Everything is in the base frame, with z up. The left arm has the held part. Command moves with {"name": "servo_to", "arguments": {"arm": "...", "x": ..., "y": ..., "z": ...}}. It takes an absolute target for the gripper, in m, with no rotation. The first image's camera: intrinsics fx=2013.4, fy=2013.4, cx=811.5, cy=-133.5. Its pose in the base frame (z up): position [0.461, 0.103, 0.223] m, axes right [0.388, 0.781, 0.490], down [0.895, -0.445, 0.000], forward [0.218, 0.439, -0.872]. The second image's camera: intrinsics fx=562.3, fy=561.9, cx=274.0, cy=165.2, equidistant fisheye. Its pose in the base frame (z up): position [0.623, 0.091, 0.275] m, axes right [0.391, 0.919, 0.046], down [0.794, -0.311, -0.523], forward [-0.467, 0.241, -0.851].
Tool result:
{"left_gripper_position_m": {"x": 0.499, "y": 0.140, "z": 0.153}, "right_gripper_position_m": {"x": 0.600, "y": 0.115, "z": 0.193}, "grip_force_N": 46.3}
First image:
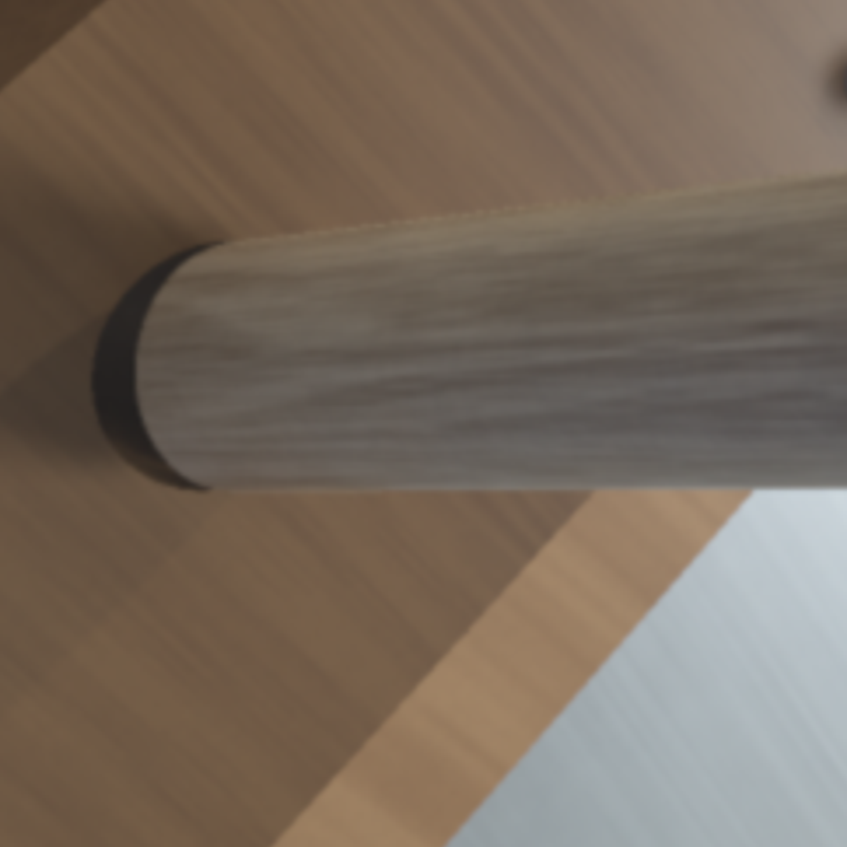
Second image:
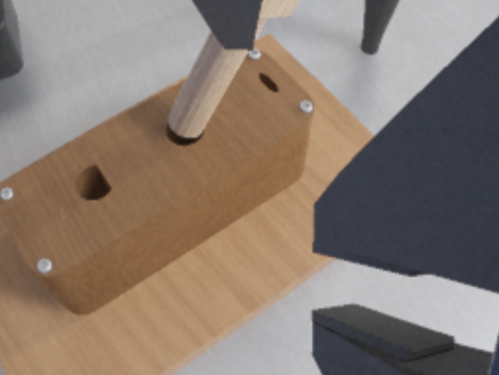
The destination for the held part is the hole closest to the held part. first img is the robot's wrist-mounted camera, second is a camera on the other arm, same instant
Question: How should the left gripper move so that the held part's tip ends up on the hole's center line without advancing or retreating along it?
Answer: {"name": "servo_to", "arguments": {"arm": "left", "x": 0.499, "y": 0.139, "z": 0.153}}
